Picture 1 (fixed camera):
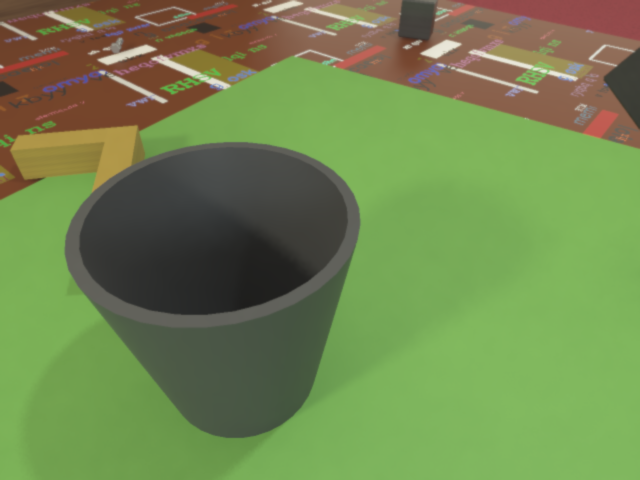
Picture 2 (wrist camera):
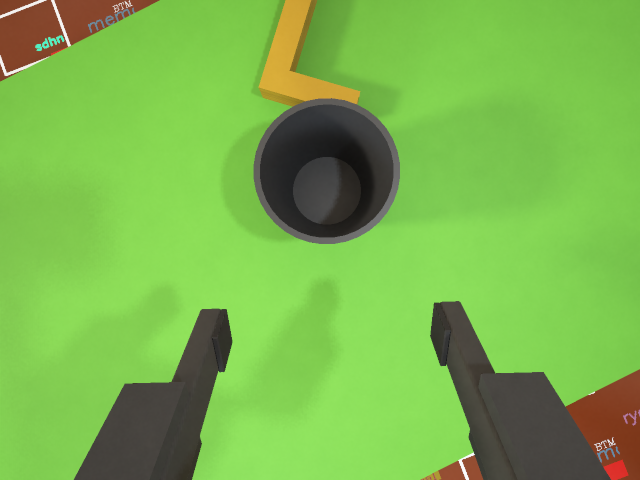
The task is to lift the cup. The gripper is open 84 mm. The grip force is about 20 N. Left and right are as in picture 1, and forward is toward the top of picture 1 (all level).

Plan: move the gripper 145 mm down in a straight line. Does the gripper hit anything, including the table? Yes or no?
Yes
